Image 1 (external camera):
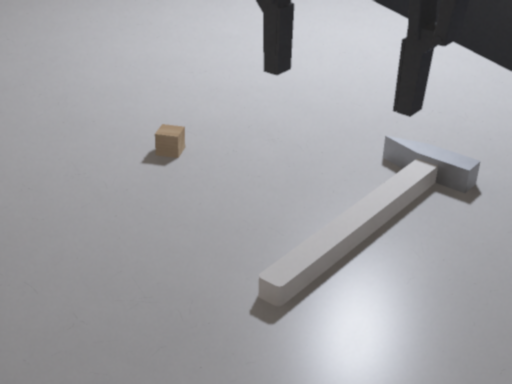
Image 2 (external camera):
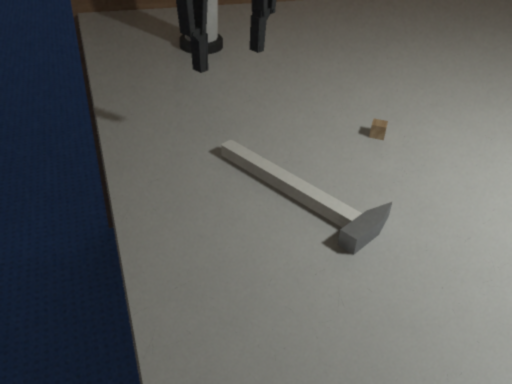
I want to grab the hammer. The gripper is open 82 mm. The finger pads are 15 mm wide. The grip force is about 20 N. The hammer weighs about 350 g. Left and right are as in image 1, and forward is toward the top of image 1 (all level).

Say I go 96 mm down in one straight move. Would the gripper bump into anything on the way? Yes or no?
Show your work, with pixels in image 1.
Path of the gripper's tip: (339, 89) to (327, 222)
Height above the table: 156 mm to 60 mm
Nothing is in the way.
Answer: No
